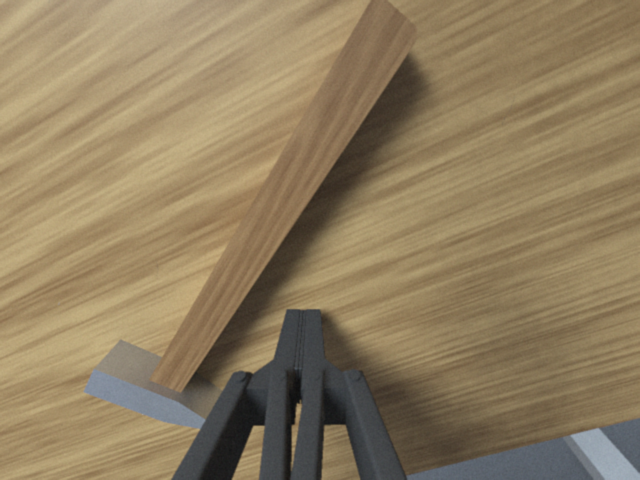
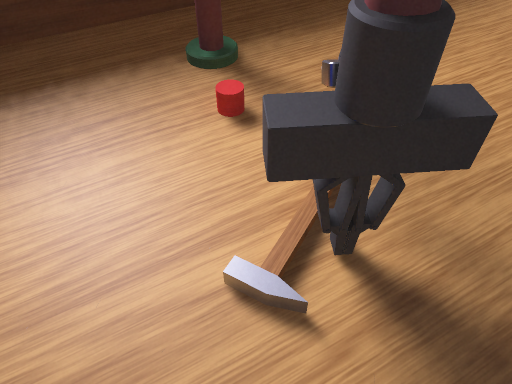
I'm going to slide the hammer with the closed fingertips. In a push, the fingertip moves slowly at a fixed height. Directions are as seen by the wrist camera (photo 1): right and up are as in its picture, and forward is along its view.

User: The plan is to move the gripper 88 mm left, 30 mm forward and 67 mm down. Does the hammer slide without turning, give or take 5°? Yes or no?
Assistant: No

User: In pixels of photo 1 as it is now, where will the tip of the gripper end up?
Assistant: (171, 413)

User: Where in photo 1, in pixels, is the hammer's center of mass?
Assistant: (169, 370)
